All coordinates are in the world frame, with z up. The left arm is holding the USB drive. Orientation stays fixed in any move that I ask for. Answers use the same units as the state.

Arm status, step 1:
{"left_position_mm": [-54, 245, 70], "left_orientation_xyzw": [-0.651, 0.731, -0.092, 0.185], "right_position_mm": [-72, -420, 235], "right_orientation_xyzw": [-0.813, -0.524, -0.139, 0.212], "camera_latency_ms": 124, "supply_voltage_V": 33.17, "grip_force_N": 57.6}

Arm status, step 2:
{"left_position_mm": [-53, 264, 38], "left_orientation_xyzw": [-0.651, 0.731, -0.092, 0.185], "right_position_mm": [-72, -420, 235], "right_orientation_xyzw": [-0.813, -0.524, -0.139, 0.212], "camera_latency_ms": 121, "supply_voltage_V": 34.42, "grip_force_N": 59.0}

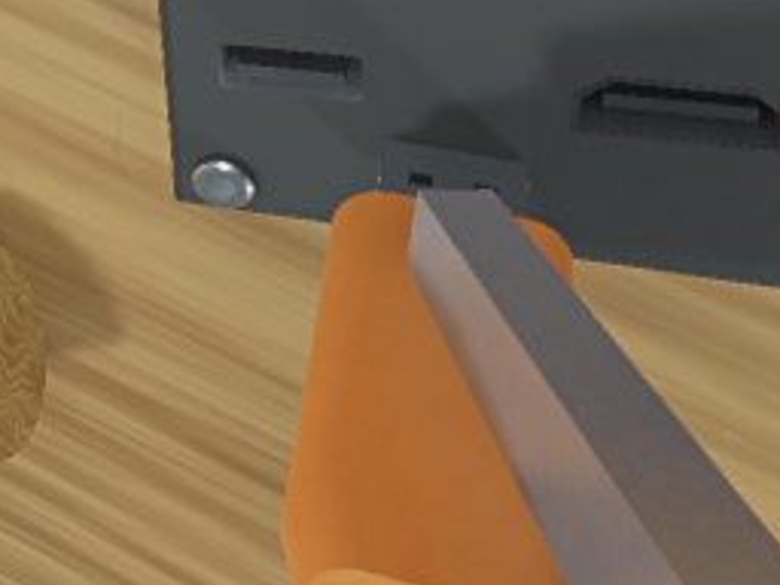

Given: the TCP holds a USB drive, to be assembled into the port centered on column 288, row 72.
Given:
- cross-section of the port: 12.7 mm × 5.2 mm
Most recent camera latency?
121 ms

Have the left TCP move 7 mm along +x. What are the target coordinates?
[-46, 264, 38]
